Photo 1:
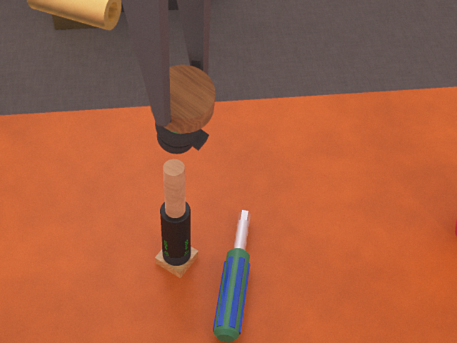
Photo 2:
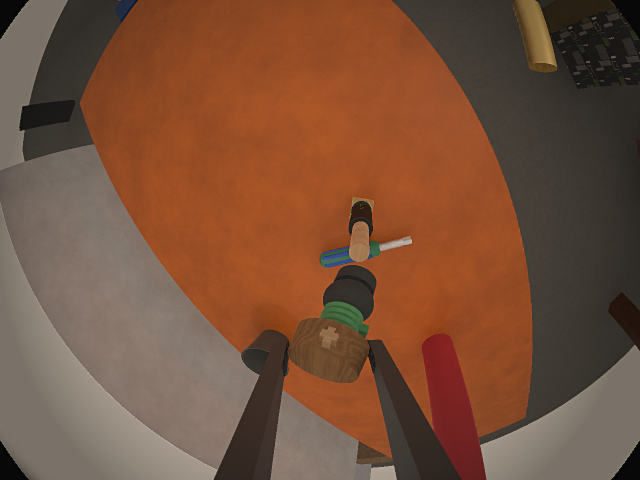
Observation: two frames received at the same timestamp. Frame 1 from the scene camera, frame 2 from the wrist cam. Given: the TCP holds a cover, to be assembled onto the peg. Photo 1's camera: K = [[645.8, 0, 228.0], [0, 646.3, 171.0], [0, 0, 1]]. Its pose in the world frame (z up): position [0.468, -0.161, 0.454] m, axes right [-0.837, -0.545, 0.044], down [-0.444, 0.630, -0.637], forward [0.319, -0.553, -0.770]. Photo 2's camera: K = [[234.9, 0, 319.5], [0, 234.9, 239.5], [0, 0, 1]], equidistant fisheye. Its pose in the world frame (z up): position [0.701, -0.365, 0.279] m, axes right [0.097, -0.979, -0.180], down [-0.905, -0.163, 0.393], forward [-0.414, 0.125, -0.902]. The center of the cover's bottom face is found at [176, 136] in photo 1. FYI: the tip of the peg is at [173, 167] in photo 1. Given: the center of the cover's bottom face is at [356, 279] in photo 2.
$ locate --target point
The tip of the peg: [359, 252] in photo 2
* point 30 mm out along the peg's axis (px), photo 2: [357, 276]
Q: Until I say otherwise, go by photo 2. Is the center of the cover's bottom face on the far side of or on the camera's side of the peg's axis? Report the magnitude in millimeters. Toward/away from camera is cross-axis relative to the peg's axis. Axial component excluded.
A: 2.3 mm to the far side
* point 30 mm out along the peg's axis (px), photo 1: [172, 135]
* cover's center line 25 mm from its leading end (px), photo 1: [179, 117]
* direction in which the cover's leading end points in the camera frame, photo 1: [-0.16, 0.39, 0.91]
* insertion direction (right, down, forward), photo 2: [0.18, -0.39, 0.90]
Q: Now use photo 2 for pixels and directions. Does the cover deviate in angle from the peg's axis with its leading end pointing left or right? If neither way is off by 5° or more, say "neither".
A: right
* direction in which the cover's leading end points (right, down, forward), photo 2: [0.37, -0.57, 0.73]
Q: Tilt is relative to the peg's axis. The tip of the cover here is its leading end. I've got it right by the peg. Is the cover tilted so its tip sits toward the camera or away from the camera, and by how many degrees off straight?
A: Tip toward the camera, 14°
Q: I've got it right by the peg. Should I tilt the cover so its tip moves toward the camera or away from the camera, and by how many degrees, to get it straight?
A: Tip away from the camera, 14°
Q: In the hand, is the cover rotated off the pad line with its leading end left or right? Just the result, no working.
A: right
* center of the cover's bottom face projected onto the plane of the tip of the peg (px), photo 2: [358, 255]
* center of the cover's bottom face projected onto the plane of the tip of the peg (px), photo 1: [176, 168]
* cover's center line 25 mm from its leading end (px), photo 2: [343, 314]
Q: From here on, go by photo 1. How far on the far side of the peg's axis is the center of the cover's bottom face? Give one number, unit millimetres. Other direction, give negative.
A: -1.3
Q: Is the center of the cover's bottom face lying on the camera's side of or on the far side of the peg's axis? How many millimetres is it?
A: 1.3 mm to the camera's side
